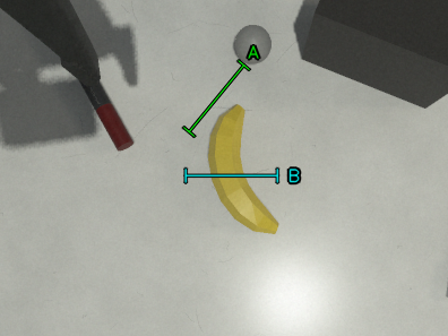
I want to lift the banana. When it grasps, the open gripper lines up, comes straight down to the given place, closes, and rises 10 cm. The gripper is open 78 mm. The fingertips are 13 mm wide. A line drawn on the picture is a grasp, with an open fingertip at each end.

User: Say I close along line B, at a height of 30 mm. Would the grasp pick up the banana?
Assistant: No
